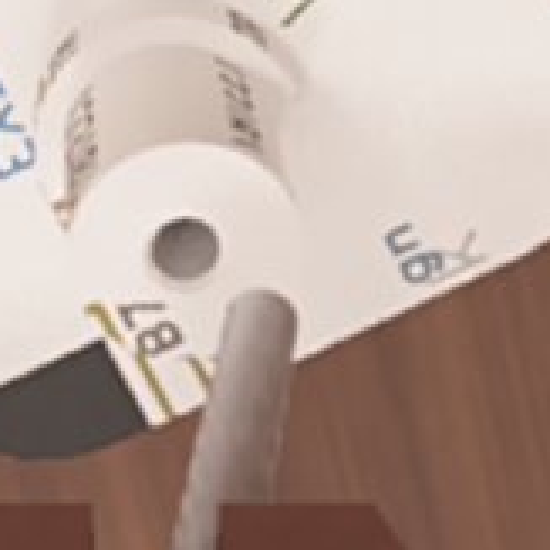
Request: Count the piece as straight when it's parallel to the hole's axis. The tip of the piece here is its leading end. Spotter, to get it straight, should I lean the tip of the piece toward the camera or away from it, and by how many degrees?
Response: Toward the camera, 2.7°
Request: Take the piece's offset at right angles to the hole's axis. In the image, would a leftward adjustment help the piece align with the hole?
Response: Yes
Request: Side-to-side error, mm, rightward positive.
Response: 4.1 mm
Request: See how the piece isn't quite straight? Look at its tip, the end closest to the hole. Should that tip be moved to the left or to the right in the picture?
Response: Left
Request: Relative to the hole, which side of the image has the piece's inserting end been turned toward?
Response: Right
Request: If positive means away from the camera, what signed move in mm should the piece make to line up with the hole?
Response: +1.0 mm
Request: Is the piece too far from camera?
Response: No
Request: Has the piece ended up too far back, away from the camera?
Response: No
